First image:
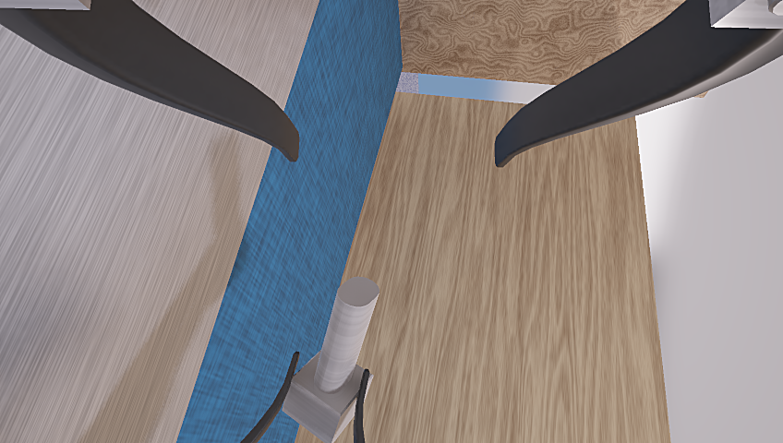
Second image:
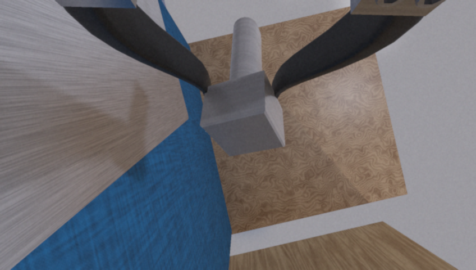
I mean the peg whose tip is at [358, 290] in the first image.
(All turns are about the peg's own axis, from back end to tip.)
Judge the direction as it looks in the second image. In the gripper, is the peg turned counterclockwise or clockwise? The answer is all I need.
Counterclockwise
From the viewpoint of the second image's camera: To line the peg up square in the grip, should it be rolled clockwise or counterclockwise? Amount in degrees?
Clockwise, 24°
